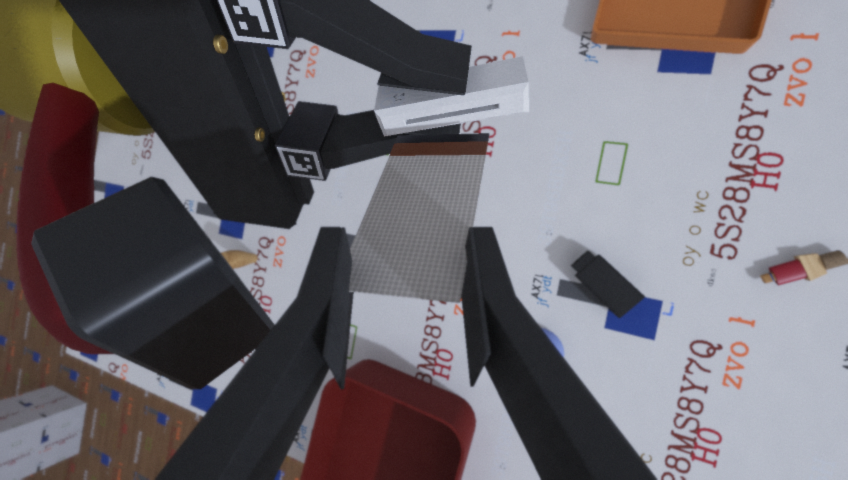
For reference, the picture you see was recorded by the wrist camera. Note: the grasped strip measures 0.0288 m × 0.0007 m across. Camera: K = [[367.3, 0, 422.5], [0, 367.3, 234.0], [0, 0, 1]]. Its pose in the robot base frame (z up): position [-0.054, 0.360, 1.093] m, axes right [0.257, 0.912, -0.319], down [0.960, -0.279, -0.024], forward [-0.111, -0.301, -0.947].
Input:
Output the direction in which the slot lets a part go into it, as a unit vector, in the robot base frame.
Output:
[-0.84, 0.09, -0.54]
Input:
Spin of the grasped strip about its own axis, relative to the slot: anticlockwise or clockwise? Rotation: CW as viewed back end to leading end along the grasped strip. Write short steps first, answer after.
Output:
Across its leading end, its midline runs from (399, 136) to (487, 134)
Matched to the slot, that would run from (400, 137) to (487, 132)
So it's rolled about 2° clockwise
Answer: Clockwise
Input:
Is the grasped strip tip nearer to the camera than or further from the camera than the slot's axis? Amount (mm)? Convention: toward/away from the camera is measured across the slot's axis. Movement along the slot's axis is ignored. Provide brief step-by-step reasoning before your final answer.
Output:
Leading end at (442, 135), slot at (450, 115)
Gap along the axis ≈ 8.1 mm
Pushed straight in, it lands at (442, 118)
Its miss has a component of 3.3 px further from the camera
Scale that way ≈ 2.65 px/mm
Offset = 3.3 / 2.65 = 1.2 mm
Answer: Further, 1.2 mm
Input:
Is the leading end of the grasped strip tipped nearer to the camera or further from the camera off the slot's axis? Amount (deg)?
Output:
Further, 3 degrees
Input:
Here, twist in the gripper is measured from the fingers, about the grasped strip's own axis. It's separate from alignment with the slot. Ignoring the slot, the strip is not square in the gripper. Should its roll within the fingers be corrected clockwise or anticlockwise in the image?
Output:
Clockwise
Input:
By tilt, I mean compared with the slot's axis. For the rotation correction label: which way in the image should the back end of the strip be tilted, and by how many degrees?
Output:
Right, 10°
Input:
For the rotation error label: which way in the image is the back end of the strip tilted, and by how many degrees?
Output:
Left, 10°
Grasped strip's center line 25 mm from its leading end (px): (424, 192)
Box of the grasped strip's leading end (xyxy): [399, 133, 487, 137]
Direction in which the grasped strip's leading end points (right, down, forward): [0.22, -0.77, 0.60]
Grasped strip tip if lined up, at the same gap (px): (450, 131)
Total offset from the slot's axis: 2.8 mm
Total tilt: 11 degrees
